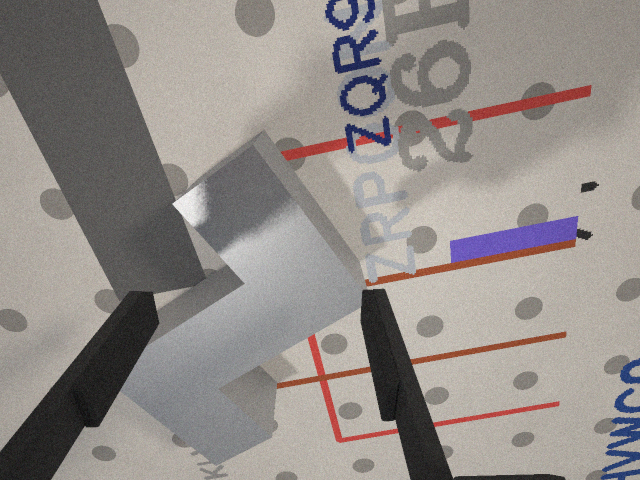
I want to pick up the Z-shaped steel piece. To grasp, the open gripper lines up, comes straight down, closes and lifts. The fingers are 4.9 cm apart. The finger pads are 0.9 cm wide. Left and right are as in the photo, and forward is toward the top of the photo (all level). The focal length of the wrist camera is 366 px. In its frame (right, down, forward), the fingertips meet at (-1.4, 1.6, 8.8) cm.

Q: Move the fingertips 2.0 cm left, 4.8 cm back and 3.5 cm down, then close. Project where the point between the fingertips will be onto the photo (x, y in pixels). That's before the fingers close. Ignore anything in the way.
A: (225, 358)

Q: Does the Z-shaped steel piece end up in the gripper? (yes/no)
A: no

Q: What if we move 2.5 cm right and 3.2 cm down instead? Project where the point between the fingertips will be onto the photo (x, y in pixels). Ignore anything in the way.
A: (349, 246)

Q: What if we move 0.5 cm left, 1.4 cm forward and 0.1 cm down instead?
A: (233, 253)

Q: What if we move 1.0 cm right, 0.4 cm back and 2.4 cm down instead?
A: (302, 271)

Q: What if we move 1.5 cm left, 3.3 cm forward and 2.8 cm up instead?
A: (102, 224)

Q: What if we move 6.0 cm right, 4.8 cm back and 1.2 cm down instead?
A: (456, 403)
